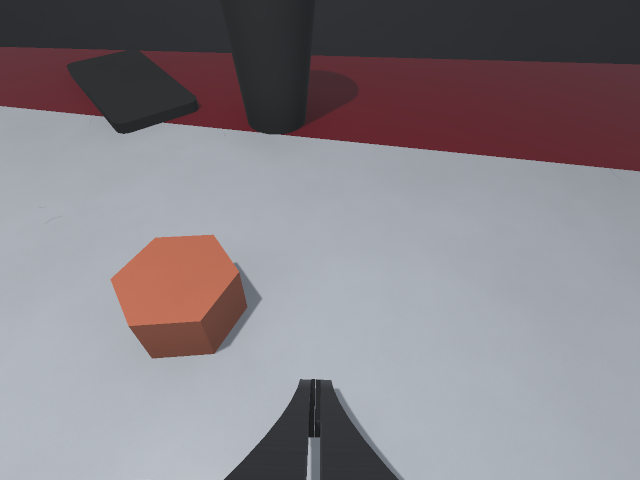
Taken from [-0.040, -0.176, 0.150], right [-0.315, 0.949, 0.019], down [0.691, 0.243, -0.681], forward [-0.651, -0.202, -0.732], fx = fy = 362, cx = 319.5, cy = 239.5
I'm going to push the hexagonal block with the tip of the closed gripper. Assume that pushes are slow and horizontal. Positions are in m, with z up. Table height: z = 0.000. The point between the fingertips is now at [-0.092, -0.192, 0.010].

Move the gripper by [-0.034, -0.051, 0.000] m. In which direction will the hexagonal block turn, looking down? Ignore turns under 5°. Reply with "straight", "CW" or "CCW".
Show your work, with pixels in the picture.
The push goes from [315, 385] to [236, 282].
In the picture, it goes mostly up.
The center of mass is at [183, 294]. Projected to the push's height, it's at [186, 299].
The push's line passes right of the center of mass.
Pushing up, right of the center of mass, turns it counterclockwise.
Answer: CCW
